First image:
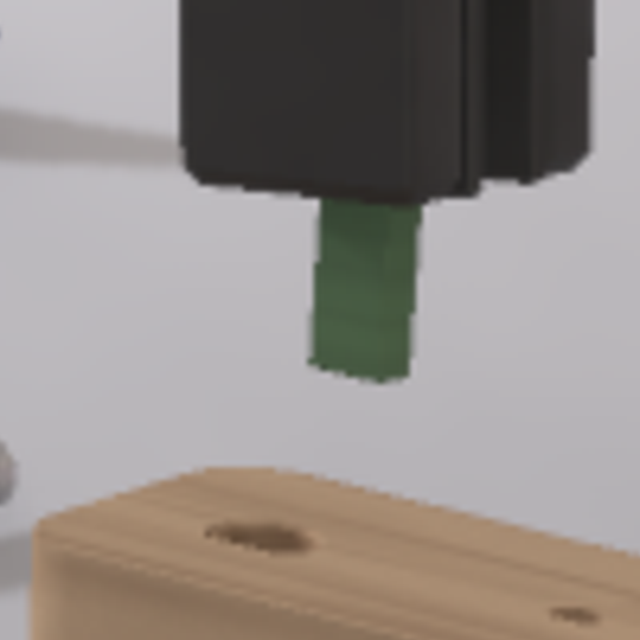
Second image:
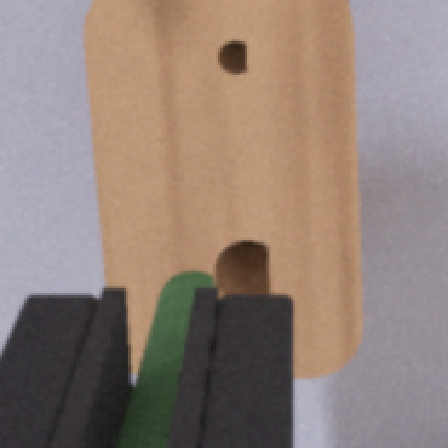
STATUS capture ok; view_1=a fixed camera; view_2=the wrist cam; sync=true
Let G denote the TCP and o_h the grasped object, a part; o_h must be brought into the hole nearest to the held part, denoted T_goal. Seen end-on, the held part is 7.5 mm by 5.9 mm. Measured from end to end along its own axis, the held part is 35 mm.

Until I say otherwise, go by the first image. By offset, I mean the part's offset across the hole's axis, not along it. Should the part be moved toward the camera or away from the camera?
toward the camera
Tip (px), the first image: [359, 370]
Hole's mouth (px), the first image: [264, 537]
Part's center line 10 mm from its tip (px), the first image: [368, 235]
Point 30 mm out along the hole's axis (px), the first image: [290, 132]
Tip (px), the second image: [194, 302]
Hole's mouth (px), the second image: [248, 272]
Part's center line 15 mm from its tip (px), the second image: [174, 396]
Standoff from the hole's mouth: 13 mm
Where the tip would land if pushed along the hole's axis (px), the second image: [206, 242]
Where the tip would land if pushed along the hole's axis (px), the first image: [347, 537]
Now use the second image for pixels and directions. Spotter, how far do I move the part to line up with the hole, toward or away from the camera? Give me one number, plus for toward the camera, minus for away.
-3 mm
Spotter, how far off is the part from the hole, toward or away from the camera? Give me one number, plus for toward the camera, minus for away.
+3 mm
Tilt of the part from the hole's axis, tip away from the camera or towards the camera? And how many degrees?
0°
